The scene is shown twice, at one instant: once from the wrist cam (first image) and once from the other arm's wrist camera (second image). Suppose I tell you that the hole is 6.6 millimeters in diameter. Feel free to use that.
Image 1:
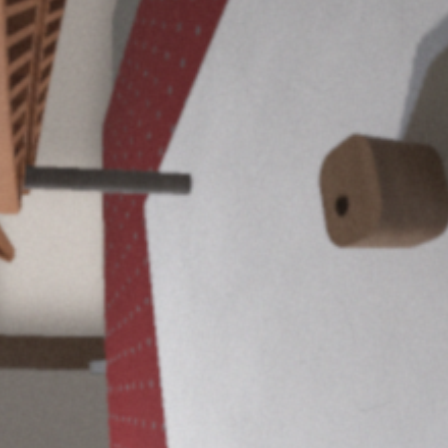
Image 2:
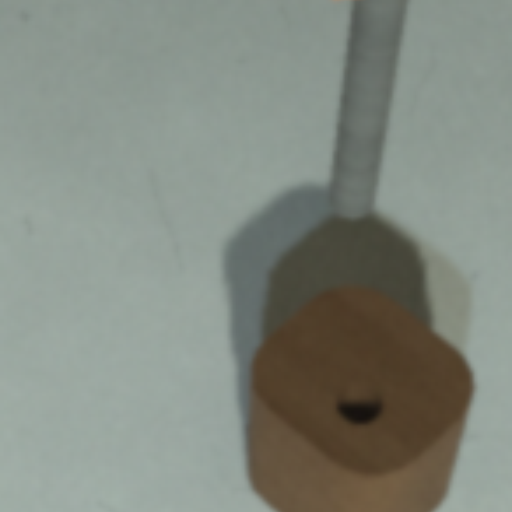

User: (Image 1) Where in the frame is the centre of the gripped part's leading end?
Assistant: (188, 184)
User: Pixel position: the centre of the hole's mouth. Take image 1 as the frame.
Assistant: (341, 205)
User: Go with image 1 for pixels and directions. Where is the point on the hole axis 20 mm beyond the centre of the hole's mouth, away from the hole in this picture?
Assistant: (278, 201)
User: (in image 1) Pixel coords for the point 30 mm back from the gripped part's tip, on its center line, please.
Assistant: (64, 178)
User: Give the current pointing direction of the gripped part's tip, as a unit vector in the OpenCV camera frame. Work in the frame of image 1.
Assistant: [0.96, 0.03, 0.27]
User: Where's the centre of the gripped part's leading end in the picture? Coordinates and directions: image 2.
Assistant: (351, 199)
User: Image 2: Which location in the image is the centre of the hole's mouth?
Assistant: (359, 404)
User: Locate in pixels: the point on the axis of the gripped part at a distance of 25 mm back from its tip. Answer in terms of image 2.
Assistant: (373, 47)
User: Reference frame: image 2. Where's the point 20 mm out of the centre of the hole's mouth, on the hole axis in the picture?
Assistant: (371, 321)
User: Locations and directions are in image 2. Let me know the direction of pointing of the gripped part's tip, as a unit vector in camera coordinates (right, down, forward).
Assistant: [-0.04, 0.45, 0.89]
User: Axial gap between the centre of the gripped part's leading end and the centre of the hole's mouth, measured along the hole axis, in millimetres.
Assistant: 43.1 mm
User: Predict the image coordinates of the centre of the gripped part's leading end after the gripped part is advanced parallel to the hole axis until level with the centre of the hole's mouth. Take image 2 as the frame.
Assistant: (328, 395)
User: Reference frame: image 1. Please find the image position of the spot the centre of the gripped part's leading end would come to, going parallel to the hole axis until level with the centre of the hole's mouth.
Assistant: (335, 193)
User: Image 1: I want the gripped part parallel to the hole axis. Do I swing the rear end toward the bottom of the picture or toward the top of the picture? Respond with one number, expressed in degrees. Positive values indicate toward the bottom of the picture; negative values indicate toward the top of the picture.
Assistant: -1
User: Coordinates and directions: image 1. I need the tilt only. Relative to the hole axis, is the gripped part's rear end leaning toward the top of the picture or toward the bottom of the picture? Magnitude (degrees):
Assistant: Down, 1°
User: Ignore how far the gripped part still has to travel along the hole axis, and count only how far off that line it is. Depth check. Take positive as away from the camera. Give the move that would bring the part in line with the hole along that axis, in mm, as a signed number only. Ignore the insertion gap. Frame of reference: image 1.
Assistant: -3.4
